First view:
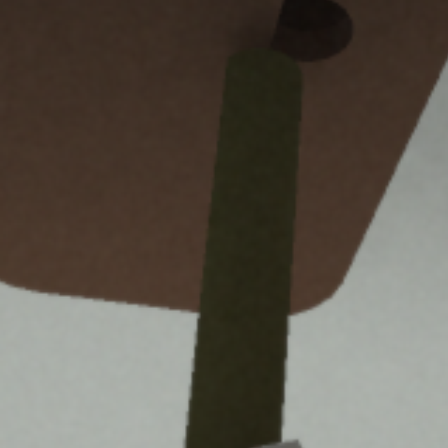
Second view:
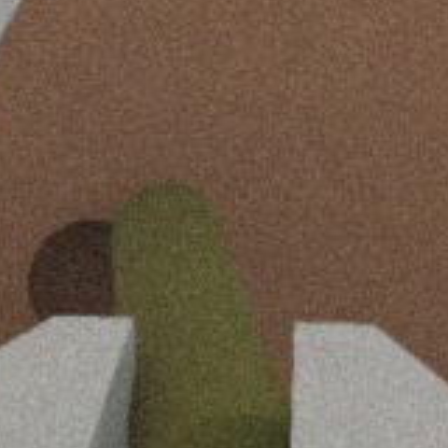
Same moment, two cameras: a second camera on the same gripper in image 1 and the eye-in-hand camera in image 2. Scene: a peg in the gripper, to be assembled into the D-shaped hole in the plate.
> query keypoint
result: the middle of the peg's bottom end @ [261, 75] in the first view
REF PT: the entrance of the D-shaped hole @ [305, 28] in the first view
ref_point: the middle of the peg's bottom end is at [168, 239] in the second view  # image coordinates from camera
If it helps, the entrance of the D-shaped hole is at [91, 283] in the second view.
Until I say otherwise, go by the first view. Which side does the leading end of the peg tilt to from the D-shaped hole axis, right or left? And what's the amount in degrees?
1° right

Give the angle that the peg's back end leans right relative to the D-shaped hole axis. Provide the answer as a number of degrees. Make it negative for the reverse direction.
-1

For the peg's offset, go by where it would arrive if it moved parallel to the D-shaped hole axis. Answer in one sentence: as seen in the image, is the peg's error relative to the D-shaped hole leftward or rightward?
Its error is leftward.

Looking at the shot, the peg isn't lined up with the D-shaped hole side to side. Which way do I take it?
Right

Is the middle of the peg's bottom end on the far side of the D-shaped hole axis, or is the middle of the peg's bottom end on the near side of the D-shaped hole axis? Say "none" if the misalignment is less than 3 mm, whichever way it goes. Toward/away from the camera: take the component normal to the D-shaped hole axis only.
far side

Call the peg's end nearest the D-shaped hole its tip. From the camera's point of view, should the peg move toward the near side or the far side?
Toward the near side.

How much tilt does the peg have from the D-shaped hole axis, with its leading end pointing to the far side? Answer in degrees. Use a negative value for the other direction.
1

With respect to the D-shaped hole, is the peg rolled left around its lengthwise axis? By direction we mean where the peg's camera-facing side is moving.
yes

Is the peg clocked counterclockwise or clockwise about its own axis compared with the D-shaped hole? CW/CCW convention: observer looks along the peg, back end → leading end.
counterclockwise
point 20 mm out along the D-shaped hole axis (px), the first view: [300, 178]
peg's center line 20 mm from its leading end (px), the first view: [248, 223]
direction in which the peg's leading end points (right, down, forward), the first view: [0.07, -0.91, 0.40]
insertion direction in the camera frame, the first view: [0.05, -0.92, 0.38]
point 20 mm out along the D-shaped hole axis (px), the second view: [91, 335]
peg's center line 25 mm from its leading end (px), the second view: [187, 310]
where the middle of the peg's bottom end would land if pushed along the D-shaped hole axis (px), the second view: [167, 235]
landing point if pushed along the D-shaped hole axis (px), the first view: [261, 61]
